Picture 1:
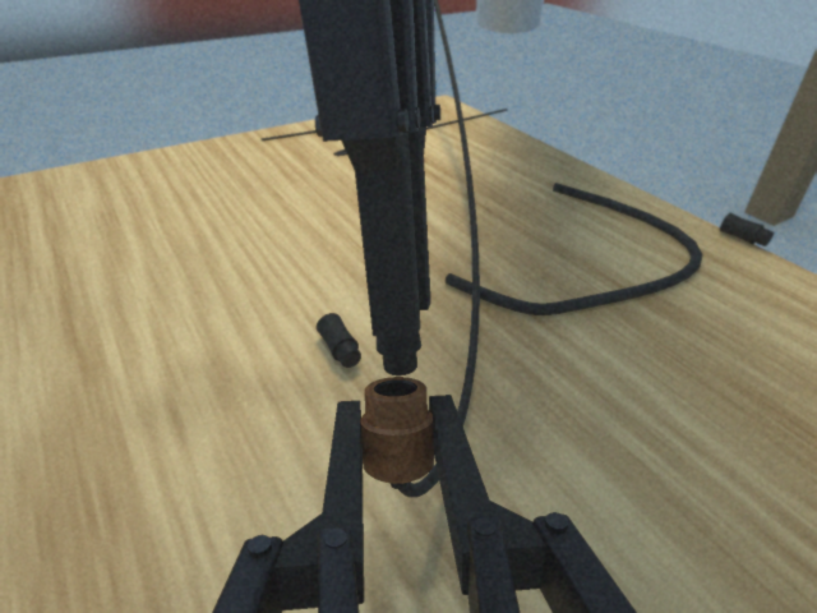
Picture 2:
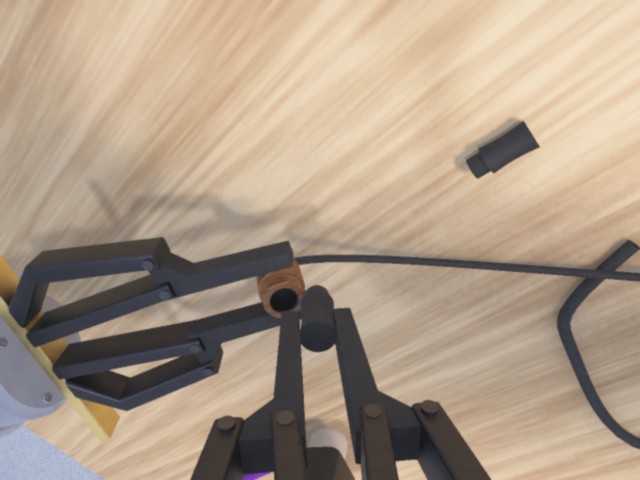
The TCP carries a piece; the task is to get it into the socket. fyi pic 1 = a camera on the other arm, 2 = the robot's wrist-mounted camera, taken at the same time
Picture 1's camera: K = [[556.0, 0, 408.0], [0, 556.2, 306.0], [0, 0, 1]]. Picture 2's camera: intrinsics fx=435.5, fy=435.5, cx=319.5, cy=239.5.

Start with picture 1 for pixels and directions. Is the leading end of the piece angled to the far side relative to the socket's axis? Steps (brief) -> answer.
If it were straight, the piece would be seen about 70° from end-on
It's seen about 61° from end-on
Its rear end leans 70 - 61 = 9° to the near side, so its leading end points to the far side
Answer: yes

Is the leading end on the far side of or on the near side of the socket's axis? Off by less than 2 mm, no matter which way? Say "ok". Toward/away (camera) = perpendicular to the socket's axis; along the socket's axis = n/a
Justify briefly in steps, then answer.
Picture 1: leading end at (400, 367), socket at (395, 387)
Picture 2: leading end at (316, 295), socket at (284, 300)
Let g be the gap along the axis, d the offset away from picture 1's camera, and s the offset to the right in picture 1
s ≈ 1.7 mm
In picture 1 it looks 6.0 mm out along the axis: 0.93 g + 0.38 d = 6.0
In picture 2 it looks 13.6 mm across the axis (right is positive): 0.99 d + 0.1 s = 13.6
Solving: g = 0.9 mm, d = 13.6 mm
Answer: far side

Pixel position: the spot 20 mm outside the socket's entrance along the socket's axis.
(392, 318)

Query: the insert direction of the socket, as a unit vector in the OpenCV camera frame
[0.03, 0.97, 0.24]

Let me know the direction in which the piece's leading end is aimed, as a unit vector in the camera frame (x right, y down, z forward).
[0.07, 0.92, 0.39]

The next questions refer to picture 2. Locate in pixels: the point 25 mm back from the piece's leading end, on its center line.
(317, 331)

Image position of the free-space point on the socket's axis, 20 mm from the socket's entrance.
(290, 329)

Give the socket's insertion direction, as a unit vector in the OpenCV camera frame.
[-0.19, -0.41, 0.89]

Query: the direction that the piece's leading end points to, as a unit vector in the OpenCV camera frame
[-0.02, -0.41, 0.91]

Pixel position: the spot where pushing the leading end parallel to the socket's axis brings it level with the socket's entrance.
(316, 294)

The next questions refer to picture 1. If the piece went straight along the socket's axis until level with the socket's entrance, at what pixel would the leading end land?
(400, 370)
